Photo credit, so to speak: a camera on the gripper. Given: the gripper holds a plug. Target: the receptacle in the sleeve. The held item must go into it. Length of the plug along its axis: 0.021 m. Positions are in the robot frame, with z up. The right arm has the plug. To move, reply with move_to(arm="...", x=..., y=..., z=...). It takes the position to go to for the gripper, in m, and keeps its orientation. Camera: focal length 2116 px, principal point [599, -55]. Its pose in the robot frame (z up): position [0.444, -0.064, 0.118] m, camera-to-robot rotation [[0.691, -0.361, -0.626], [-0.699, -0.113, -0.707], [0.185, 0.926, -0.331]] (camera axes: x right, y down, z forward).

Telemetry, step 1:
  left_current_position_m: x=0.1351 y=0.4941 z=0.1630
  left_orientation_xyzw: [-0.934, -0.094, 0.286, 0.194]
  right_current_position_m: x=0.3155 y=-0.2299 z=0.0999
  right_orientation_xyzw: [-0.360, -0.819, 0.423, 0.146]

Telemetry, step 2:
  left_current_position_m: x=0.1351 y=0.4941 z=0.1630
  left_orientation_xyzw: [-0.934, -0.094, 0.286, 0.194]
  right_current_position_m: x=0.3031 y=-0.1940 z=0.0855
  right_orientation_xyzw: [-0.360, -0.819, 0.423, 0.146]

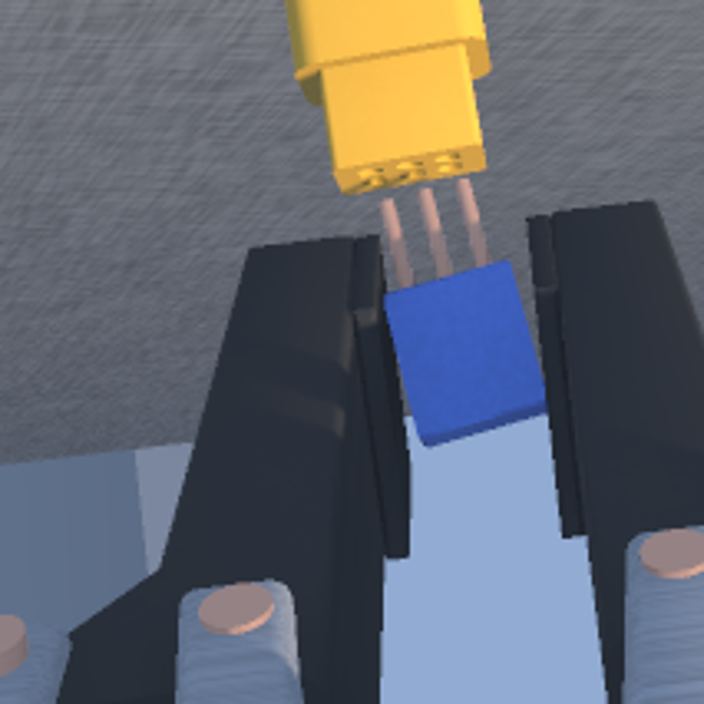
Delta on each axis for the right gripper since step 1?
x=-0.0124 y=0.0359 z=-0.0144
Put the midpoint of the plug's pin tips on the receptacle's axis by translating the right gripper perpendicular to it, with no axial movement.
move_to(arm="right", x=0.3023, y=-0.1936, z=0.0855)
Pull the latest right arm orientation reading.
[-0.360, -0.819, 0.423, 0.146]
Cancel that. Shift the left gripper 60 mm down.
move_to(arm="left", x=0.1351, y=0.4941, z=0.1030)
